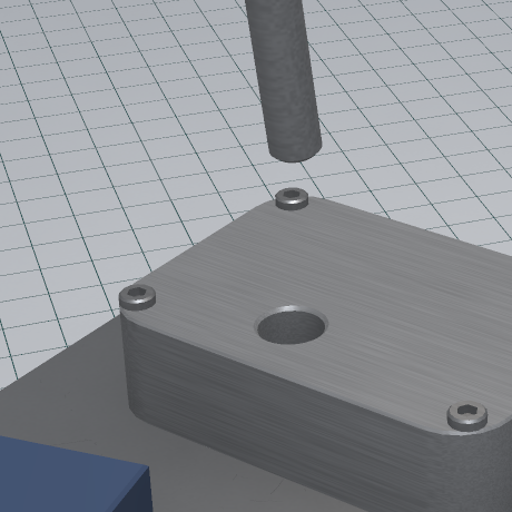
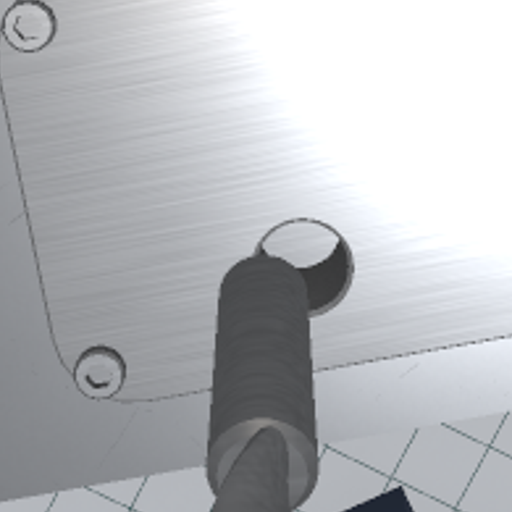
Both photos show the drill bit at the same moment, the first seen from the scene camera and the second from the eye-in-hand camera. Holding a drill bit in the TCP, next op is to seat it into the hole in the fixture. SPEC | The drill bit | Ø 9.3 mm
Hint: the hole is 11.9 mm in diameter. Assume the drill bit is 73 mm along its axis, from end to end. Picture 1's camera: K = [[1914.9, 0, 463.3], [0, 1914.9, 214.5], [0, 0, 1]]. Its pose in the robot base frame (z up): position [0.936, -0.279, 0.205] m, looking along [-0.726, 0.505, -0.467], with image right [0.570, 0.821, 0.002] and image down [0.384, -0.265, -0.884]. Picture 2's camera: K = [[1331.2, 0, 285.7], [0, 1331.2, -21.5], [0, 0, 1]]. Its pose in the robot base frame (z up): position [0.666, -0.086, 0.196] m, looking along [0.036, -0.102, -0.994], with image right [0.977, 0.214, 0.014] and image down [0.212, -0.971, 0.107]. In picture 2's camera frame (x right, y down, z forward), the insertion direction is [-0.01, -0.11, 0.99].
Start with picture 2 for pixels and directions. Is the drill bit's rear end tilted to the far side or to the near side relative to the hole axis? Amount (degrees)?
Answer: Far side, 7°
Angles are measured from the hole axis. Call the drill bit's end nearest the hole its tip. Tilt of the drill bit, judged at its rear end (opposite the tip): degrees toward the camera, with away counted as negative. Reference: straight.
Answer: -7°
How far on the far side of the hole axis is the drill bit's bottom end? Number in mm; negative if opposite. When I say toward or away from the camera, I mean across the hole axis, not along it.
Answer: -7.5
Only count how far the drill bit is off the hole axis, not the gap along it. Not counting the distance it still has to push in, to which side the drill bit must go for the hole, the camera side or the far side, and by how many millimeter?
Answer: To the far side, 7.5 mm.
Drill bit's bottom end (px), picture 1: (296, 151)
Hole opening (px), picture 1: (291, 324)
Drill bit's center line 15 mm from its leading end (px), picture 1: (284, 75)
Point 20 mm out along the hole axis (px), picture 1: (286, 224)
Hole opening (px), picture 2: (302, 268)
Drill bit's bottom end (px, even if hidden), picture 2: (263, 291)
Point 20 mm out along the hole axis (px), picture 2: (307, 325)
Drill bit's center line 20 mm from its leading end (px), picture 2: (262, 393)
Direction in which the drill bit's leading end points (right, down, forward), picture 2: [-0.02, -0.23, 0.97]
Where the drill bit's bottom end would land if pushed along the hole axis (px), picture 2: (263, 212)
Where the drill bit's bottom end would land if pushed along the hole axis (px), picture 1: (302, 299)
